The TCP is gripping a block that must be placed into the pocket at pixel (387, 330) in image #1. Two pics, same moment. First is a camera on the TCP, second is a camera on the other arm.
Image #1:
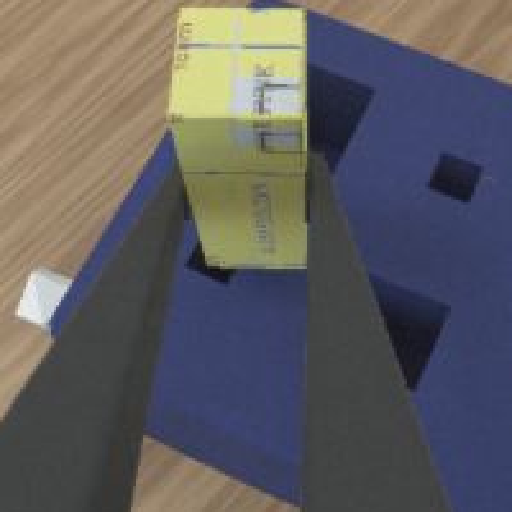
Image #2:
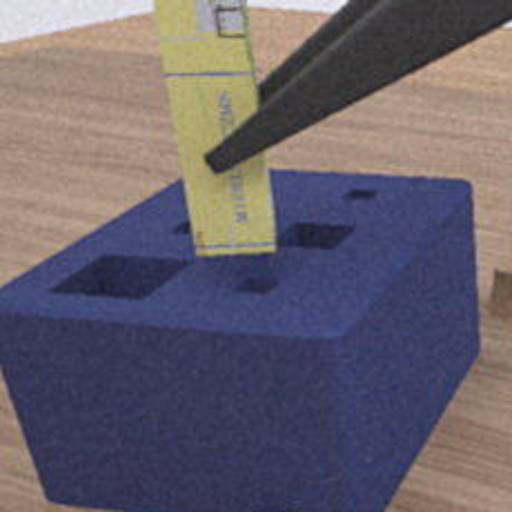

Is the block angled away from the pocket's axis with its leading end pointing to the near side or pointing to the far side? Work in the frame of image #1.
far side
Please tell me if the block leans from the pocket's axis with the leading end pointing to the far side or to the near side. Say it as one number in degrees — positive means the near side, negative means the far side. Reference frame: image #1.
-2.2
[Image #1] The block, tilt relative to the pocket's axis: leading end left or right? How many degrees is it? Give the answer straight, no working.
right, 0.8°
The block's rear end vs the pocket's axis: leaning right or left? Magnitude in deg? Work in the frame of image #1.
left, 0.8°
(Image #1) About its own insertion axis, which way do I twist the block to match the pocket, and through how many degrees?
Clockwise, through 23.7 degrees.
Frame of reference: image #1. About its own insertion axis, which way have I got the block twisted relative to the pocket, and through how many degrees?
Counterclockwise, through 23.7 degrees.
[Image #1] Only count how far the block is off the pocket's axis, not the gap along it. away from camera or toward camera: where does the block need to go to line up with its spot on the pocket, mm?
toward camera, 19 mm
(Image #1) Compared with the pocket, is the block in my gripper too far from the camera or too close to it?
It's too far from the camera.
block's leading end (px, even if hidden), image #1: x=258, y=224
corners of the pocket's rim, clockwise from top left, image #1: x=362, y=270, x=451, y=306, x=414, y=392, x=322, y=353
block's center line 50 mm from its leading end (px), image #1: x=244, y=109
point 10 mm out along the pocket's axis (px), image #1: x=392, y=314
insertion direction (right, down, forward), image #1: [-0.01, 0.60, 0.80]
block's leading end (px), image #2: x=237, y=241
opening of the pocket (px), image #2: x=313, y=235
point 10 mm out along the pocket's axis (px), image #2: x=309, y=203
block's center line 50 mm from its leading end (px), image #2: x=208, y=48
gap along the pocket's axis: 10 mm
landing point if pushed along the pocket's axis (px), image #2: x=243, y=274
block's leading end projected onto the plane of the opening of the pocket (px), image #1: x=260, y=242
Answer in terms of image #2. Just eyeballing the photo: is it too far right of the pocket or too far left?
It's too far left.
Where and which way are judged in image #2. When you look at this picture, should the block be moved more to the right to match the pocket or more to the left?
right
